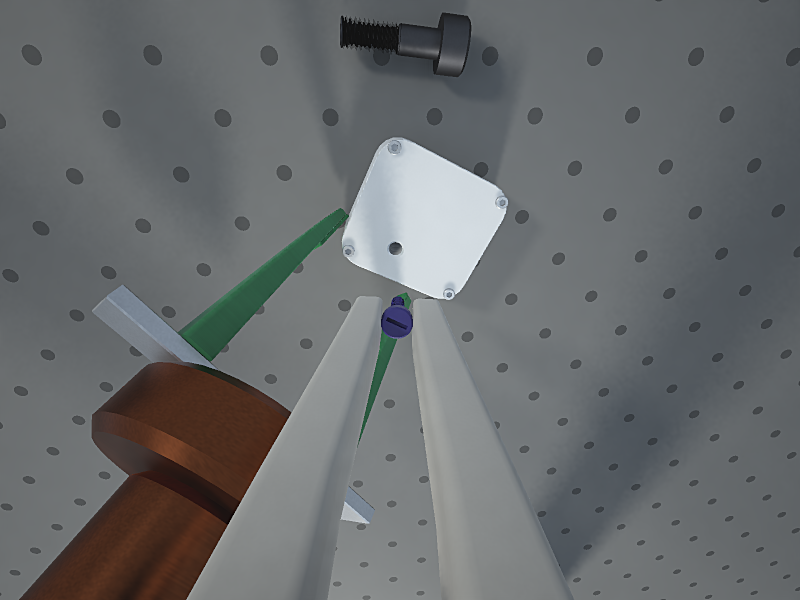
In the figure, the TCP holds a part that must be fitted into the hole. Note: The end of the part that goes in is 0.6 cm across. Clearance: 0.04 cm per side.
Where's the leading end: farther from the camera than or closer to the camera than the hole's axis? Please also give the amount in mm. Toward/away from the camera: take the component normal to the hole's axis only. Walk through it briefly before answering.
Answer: Leading end at (397, 302), hole at (395, 249)
Gap along the axis ≈ 28.5 mm
Pushed straight in, it lands at (394, 278)
Its miss has a component of 28.5 px farther from the camera
Scale that way ≈ 1.86 px/mm
Offset = 28.5 / 1.86 = 15.3 mm
=> farther, 15.3 mm
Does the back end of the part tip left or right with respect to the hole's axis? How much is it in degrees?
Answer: left, 2°
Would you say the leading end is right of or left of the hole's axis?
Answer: left
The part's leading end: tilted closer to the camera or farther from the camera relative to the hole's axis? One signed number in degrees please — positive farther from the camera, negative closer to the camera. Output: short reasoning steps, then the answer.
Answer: If it were straight, the part would be seen about 26° from end-on
It's seen about 11° from end-on
Its back end leans 26 - 11 = 15° closer to the camera, so its leading end points farther from the camera
=> 15
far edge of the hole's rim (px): (396, 255)
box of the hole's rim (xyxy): [388, 242, 402, 255]
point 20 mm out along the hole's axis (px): (398, 262)
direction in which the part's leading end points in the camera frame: [0.01, -0.18, 0.98]
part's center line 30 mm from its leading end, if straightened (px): (403, 337)
